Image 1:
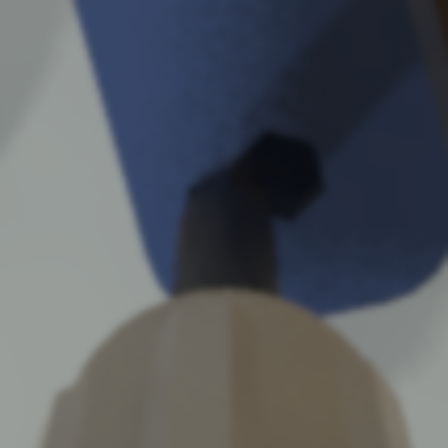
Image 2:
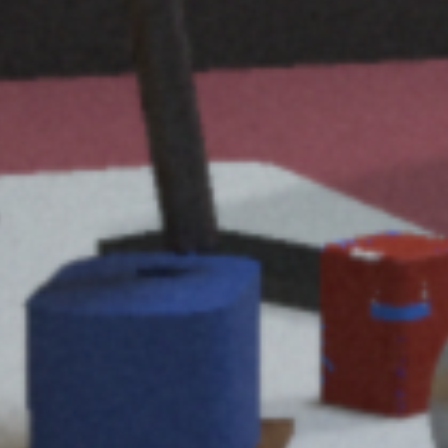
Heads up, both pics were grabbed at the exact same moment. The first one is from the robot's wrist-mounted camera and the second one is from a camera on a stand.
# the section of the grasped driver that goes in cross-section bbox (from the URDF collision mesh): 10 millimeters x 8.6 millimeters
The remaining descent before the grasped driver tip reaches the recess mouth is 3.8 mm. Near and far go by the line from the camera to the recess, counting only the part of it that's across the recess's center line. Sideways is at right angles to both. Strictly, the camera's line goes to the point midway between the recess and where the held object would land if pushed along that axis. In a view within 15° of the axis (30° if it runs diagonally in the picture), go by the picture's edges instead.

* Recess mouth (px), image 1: x=279, y=176
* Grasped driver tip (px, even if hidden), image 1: x=226, y=209
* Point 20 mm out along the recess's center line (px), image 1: x=254, y=227
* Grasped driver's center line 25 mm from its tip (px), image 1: x=226, y=272
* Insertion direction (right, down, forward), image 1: [0.17, -0.19, 0.97]
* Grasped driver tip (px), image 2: x=194, y=250
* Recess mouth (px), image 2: x=160, y=272
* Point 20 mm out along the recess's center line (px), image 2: x=158, y=162
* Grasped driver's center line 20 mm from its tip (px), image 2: x=175, y=141
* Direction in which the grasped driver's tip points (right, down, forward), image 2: [0.14, 0.98, 0.15]
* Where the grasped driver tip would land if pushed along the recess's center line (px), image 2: x=194, y=271
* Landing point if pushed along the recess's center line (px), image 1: x=231, y=200
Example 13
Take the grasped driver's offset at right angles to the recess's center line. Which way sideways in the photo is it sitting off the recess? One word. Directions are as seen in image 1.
left
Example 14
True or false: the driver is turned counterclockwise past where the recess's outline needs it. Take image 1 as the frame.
False
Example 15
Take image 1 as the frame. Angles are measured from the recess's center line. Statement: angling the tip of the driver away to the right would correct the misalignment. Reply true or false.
true
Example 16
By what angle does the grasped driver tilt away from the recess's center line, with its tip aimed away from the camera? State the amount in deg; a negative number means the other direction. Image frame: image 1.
6
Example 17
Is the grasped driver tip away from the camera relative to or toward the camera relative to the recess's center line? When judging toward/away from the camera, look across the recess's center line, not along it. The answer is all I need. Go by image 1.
Away
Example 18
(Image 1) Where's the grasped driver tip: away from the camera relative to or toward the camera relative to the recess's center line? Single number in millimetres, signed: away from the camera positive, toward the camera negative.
5.0
